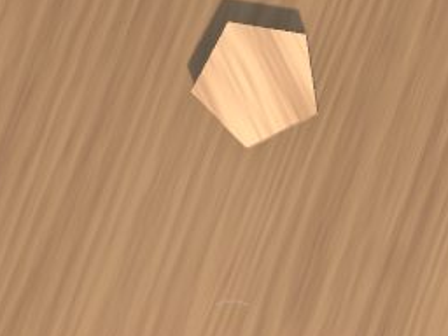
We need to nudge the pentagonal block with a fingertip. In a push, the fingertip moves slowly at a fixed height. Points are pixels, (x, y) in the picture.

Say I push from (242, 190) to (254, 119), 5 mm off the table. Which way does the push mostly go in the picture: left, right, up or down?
up

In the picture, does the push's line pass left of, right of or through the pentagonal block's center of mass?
Through it

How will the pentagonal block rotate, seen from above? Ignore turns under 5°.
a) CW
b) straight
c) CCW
b
